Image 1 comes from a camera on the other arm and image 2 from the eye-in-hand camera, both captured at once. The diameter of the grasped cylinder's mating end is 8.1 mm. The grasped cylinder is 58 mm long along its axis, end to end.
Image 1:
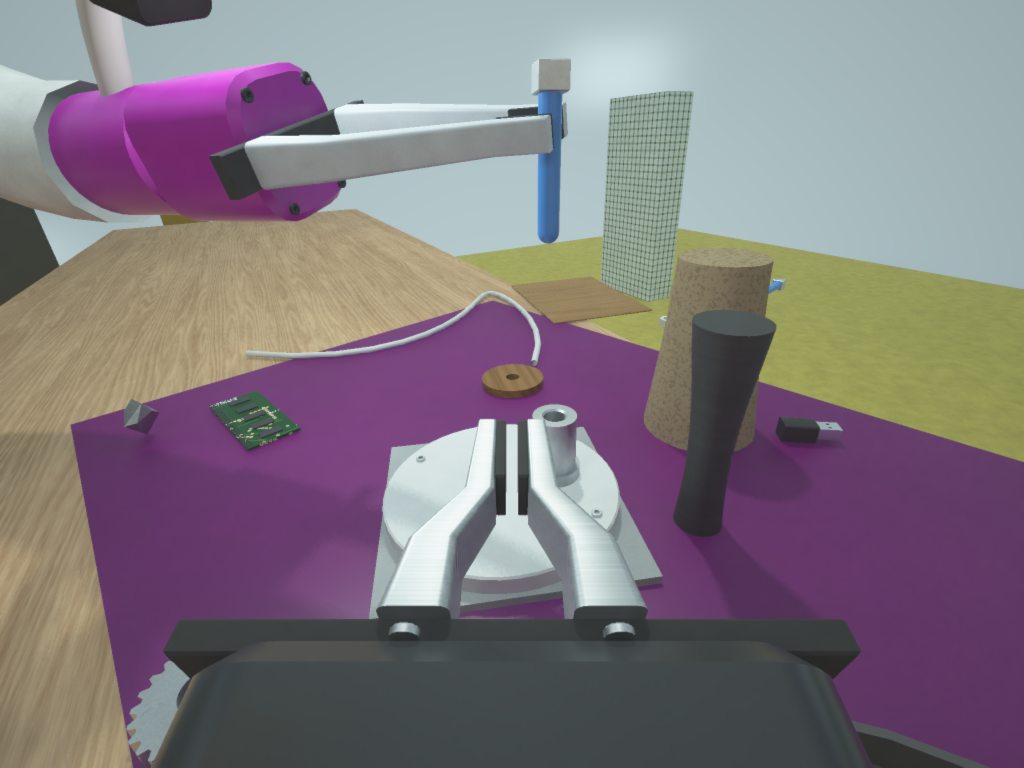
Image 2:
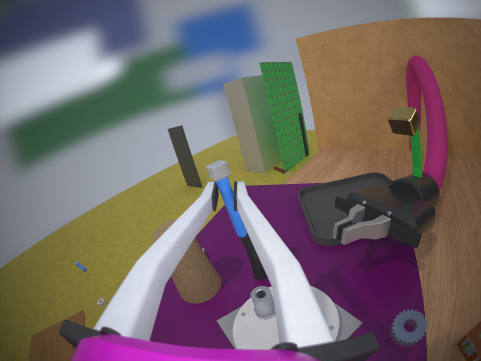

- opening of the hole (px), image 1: (554,415)
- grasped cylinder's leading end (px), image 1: (548,243)
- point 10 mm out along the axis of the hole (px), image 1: (554,395)
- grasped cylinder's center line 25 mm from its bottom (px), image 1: (549,170)
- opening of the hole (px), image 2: (260,293)
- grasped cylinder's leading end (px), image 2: (243,236)
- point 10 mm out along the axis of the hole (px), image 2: (258,287)
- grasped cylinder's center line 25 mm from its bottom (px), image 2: (232,208)
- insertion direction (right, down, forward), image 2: [0.25, 0.90, 0.37]
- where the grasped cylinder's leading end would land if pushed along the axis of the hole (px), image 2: (262,295)
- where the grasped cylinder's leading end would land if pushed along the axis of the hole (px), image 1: (547,416)
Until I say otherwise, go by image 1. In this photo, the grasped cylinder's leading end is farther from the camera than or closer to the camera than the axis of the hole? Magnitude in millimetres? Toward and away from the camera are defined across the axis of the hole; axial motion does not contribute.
1 mm closer
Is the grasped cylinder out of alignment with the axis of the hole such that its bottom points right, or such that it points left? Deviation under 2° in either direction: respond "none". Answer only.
none
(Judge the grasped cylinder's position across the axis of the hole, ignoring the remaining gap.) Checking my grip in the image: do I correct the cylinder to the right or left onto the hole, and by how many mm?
Right, 3 mm
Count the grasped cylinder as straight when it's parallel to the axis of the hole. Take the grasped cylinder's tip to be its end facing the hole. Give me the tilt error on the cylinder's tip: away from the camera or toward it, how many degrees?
Toward the camera, 3.2°
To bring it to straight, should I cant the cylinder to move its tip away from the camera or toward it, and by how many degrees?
Tip away from the camera, 3.2°
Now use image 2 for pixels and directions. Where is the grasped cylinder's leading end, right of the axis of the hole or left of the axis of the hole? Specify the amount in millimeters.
1 mm right
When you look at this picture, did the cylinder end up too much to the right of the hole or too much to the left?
right
